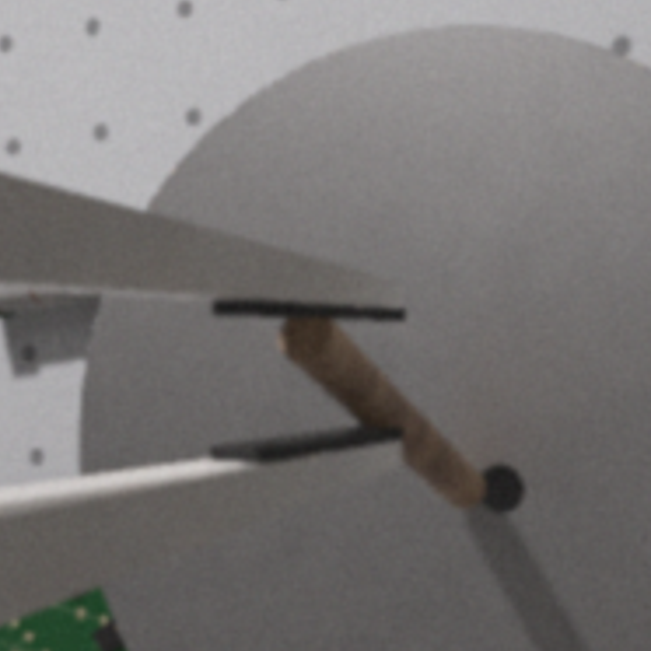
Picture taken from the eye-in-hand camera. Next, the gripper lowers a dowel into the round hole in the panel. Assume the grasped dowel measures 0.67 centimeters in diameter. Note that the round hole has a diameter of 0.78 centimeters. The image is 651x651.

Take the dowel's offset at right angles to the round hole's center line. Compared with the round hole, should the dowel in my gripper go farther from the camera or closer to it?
It should go closer to the camera.
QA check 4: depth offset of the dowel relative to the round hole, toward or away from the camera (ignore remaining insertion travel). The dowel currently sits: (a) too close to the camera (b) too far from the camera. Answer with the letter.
b
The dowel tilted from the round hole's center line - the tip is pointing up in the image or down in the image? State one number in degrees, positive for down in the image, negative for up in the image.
21
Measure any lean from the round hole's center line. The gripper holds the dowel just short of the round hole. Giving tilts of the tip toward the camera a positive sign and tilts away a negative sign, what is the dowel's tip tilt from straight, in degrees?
-9°
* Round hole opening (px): (500, 488)
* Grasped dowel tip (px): (464, 488)
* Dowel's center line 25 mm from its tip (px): (410, 436)
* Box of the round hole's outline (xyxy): [476, 463, 524, 513]
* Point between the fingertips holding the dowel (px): (383, 373)
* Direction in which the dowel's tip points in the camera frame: [0.28, 0.38, 0.88]
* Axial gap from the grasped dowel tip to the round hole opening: 3.4 mm
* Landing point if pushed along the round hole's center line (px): (471, 486)
